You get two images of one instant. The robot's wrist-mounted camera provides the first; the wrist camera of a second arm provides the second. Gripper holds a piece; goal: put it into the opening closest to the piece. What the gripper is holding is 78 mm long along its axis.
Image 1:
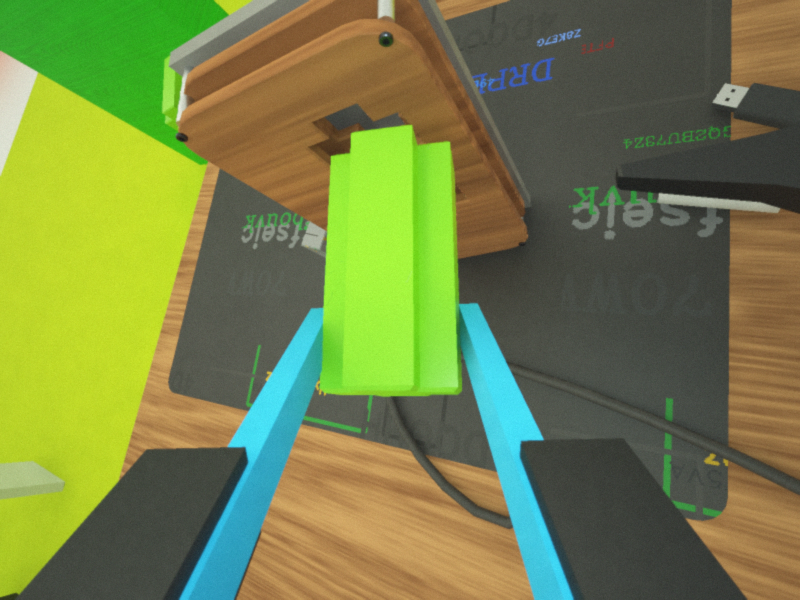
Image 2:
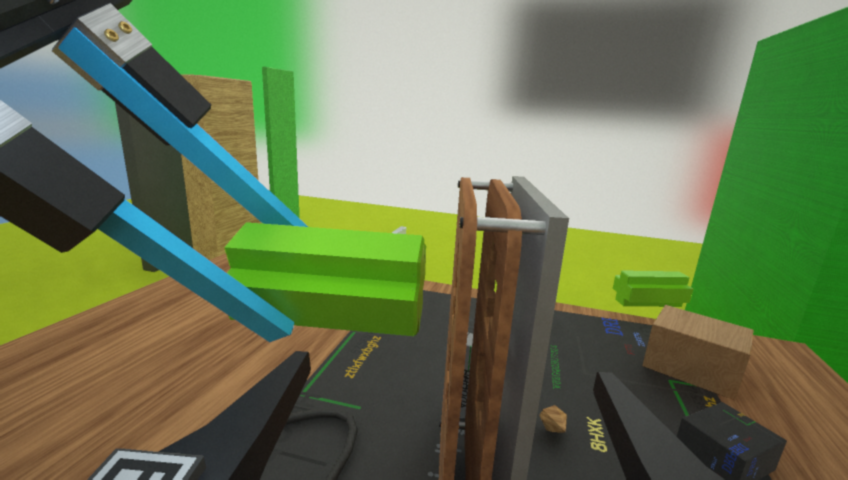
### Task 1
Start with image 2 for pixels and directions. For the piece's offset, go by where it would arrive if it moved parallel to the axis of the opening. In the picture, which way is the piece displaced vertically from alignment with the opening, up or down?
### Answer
Down
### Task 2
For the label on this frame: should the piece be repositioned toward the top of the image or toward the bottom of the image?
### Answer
Top
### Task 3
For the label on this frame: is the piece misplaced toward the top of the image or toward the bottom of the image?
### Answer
Bottom
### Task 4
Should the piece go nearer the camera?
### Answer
No
